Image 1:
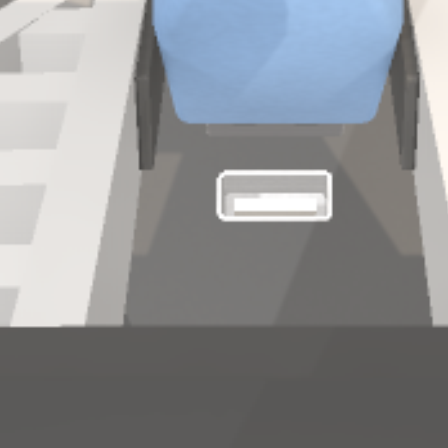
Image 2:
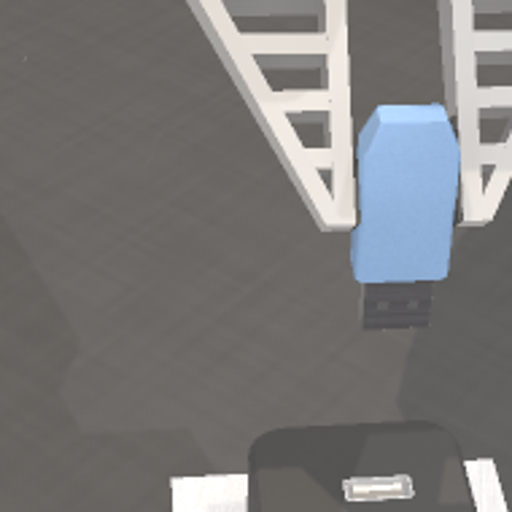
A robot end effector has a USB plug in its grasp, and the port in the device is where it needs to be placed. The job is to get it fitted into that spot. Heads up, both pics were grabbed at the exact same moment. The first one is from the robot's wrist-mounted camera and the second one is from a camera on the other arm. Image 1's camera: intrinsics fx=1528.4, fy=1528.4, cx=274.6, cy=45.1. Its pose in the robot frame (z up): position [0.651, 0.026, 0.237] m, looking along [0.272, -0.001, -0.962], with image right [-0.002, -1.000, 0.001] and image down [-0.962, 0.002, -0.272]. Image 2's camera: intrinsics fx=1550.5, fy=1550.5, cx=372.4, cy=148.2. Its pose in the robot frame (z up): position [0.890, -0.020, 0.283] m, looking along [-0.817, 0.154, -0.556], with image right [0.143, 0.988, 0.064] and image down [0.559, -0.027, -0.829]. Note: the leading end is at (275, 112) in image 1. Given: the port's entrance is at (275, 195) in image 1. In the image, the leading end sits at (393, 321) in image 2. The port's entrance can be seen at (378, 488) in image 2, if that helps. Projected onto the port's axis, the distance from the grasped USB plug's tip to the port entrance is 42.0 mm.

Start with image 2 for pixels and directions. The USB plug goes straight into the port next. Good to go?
Yes. It's lined up and straight, so slide it straight in.
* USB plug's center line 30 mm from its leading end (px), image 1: (277, 14)
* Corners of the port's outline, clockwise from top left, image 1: (221, 175), (328, 175), (328, 216), (221, 216)
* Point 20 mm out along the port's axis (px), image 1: (275, 161)
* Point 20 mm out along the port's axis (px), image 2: (385, 412)
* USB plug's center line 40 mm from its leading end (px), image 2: (410, 134)
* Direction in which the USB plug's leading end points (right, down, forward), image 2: [-0.06, 0.83, 0.56]
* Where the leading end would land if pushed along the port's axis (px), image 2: (378, 488)
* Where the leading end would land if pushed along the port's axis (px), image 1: (275, 195)
